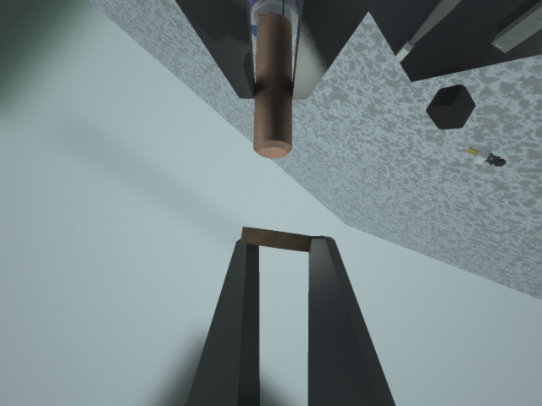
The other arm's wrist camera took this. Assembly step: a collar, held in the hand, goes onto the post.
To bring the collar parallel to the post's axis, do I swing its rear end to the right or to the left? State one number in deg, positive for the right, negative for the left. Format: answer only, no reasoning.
7
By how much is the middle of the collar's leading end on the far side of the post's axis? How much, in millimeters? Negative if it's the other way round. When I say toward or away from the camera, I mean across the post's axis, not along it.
3
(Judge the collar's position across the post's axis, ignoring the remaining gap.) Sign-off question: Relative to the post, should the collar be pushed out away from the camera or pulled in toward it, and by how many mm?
In toward the camera, 3 mm
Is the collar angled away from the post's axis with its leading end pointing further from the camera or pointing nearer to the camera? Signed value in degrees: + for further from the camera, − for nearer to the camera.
-5
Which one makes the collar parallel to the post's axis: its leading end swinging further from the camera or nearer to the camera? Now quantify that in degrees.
Further, 5°
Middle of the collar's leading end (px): [279, 231]
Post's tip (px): [272, 153]
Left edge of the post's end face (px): [257, 153]
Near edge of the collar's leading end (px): [279, 231]
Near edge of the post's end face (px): [272, 147]
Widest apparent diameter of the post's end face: 29 px
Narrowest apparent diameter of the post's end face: 11 px
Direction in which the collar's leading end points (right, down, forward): [0.14, -0.98, 0.12]
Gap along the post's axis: 32 mm
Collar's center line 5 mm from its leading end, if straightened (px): [279, 244]
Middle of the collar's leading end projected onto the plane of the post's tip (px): [280, 155]
